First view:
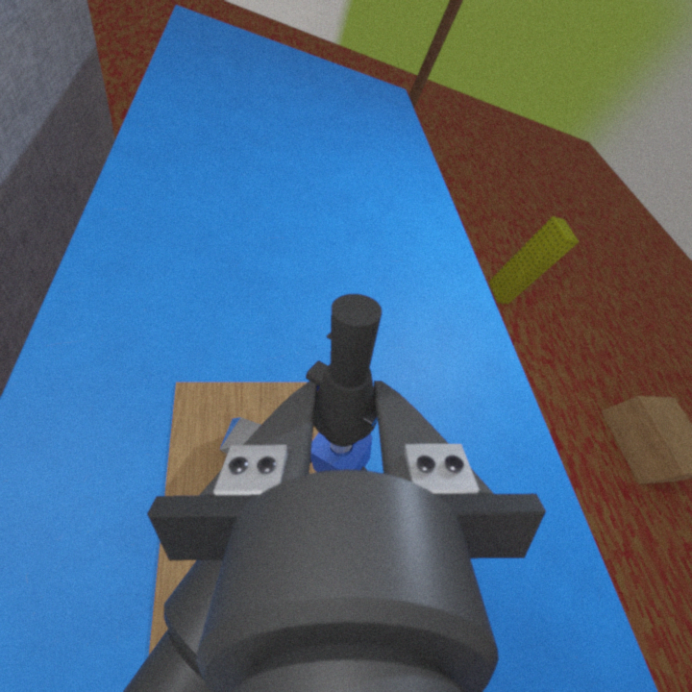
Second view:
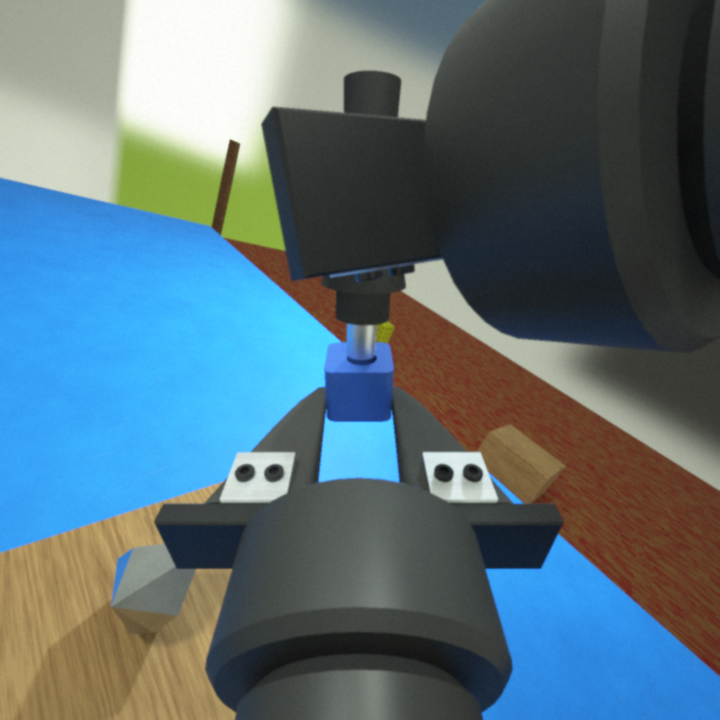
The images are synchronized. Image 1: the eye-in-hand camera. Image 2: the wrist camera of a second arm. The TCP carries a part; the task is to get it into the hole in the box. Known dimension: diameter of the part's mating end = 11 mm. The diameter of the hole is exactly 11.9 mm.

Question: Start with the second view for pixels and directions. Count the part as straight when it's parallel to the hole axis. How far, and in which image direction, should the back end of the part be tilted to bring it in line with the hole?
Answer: 2° to the left
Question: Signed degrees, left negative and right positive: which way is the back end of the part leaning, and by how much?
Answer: +2°
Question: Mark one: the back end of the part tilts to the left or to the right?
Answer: right
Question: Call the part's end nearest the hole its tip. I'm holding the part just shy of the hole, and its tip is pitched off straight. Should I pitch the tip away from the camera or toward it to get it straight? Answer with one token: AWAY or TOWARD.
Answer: AWAY
